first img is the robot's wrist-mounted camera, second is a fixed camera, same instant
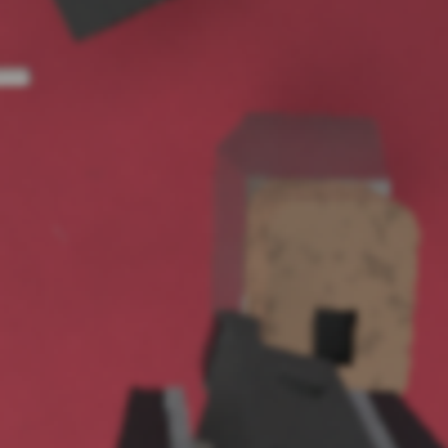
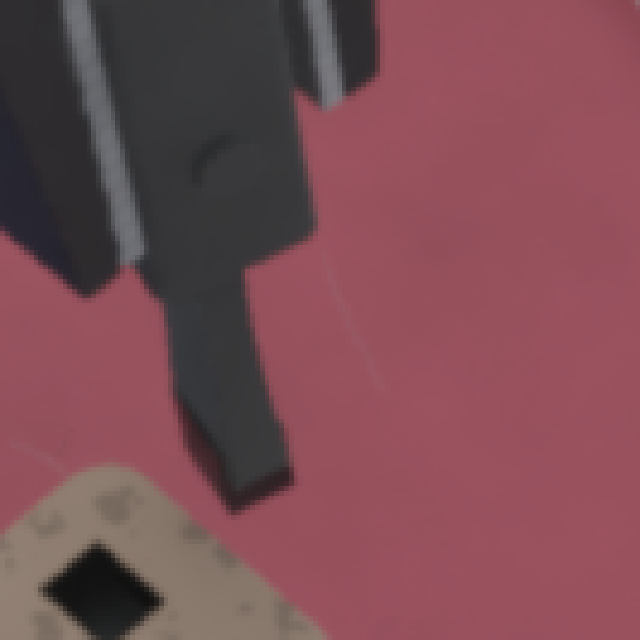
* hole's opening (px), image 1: [334, 337]
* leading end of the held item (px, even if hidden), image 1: [227, 339]
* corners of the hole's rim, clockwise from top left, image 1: [313, 307], [358, 308], [354, 366], [309, 366]
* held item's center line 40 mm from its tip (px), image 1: [255, 439]
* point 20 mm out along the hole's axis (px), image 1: [364, 374]
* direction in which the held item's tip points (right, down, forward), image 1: [0.01, -0.38, 0.93]
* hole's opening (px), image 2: [102, 595]
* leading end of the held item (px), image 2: [240, 469]
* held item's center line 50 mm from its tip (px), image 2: [158, 90]
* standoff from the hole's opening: 1 mm
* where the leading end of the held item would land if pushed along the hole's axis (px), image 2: [242, 476]
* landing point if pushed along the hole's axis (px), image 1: [226, 337]

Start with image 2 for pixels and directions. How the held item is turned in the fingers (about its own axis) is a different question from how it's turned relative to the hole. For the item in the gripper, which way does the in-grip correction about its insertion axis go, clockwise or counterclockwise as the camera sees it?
counterclockwise

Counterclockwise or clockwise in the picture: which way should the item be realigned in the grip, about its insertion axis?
counterclockwise

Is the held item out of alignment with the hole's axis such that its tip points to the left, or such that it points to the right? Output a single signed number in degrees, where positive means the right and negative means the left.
-1

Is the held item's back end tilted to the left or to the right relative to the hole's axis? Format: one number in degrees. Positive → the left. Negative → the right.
-1

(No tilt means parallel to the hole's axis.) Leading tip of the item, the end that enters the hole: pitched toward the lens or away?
Toward the lens

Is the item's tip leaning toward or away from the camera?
It's leaning toward the camera.

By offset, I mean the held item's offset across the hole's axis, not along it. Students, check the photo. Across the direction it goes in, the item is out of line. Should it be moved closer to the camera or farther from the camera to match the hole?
Closer

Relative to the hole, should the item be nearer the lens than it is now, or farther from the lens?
Nearer

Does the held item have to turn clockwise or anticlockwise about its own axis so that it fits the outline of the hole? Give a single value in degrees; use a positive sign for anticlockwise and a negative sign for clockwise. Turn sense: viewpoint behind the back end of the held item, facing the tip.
+14

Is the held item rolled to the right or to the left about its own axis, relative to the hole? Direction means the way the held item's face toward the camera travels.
left

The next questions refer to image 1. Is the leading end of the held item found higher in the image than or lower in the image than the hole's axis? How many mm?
0 mm

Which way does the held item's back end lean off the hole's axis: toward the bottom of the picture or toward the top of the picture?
down
